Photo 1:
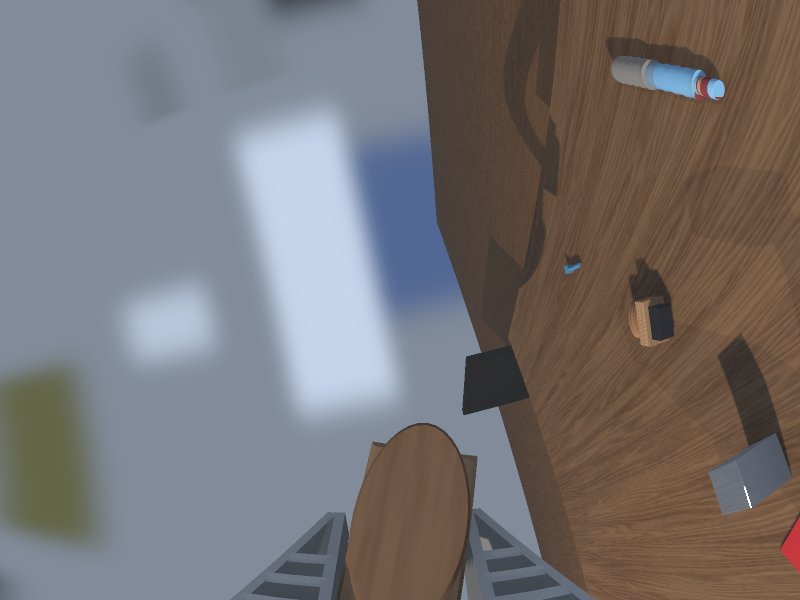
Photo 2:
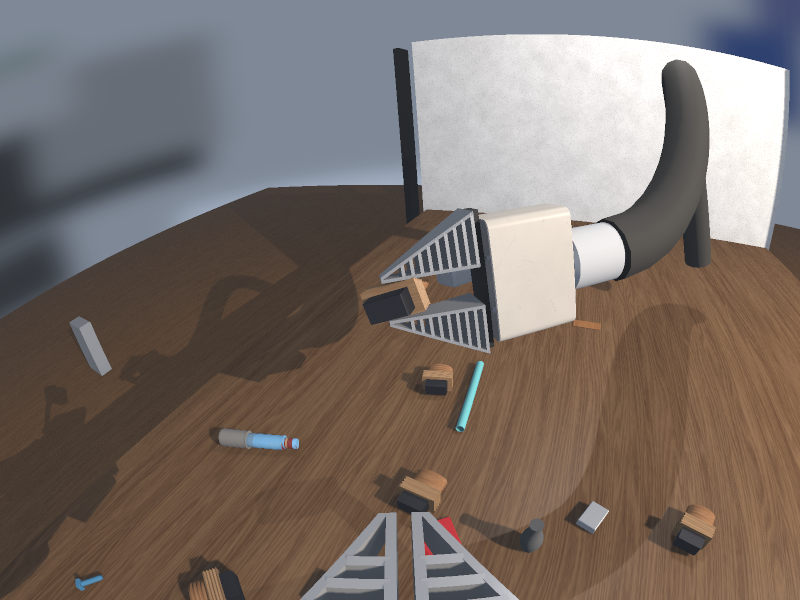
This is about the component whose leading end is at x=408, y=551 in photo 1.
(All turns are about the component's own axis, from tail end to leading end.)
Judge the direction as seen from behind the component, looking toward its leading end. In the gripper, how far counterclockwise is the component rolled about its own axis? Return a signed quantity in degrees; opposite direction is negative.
-11

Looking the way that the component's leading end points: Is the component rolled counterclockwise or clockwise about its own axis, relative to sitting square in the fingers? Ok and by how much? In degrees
Clockwise, 11°

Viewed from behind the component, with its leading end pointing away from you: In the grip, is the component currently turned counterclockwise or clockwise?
Clockwise

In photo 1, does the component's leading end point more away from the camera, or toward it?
Away
